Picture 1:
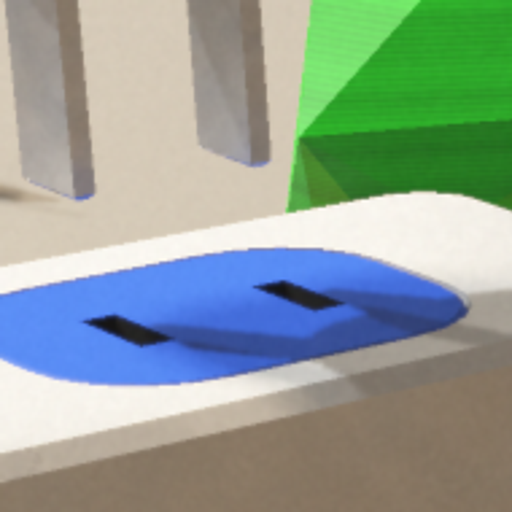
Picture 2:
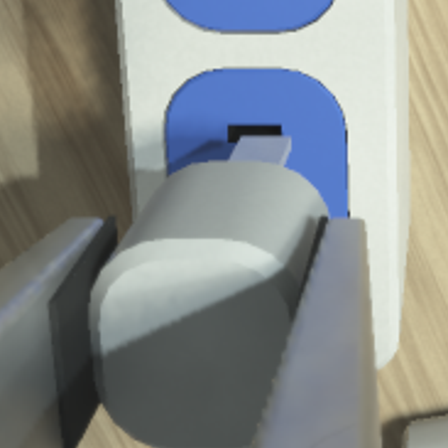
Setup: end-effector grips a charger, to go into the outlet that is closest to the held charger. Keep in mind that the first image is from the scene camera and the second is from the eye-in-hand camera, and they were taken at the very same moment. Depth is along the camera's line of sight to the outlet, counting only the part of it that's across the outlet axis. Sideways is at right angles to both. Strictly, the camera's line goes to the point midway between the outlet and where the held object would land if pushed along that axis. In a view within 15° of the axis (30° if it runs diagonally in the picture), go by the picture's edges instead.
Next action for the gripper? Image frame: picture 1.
Move the charger 3.5 mm to the right and 1.6 mm toward the viewer. Then guide it straight in.
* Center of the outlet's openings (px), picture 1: (214, 312)
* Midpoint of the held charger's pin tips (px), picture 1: (148, 174)
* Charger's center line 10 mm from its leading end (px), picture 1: (135, 17)
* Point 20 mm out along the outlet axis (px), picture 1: (192, 1)
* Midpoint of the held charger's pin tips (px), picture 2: (269, 187)
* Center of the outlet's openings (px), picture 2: (257, 177)
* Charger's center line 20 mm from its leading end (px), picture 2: (240, 256)
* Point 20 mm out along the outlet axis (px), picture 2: (229, 241)
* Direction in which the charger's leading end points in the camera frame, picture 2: [0.00, -0.25, 0.97]
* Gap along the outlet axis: 8.8 mm
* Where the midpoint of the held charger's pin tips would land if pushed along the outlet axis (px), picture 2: (279, 162)
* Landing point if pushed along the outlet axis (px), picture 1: (159, 307)
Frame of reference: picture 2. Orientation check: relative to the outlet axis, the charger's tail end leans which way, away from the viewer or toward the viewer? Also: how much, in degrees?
0°
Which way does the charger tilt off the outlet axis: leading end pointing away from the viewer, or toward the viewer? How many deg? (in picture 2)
0°
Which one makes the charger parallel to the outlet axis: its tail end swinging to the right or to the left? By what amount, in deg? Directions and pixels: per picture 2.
1° right
